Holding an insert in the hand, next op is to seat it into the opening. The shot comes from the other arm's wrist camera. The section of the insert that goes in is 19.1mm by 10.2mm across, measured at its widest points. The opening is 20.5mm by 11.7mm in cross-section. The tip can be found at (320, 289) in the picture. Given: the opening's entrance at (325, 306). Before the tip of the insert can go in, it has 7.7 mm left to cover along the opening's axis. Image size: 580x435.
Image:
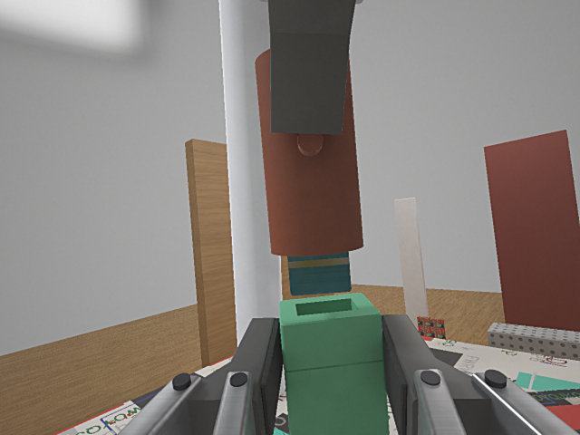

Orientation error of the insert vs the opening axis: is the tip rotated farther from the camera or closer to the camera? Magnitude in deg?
closer, 1 deg
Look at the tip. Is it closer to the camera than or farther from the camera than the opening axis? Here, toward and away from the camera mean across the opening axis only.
closer
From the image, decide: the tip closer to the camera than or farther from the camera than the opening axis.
closer
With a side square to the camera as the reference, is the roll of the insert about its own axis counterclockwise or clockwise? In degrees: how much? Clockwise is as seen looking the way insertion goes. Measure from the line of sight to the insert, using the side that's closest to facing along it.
counterclockwise, 2 deg
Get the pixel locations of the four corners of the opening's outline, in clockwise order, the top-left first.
(295, 304), (350, 298), (359, 309), (297, 315)
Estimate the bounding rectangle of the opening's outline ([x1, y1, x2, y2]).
[295, 298, 359, 315]
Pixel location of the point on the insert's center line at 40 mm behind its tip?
(310, 167)
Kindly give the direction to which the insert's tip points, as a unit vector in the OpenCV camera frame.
[0.08, 1.00, 0.03]
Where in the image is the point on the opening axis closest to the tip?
(323, 284)
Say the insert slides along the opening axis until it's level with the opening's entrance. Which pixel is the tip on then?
(322, 312)
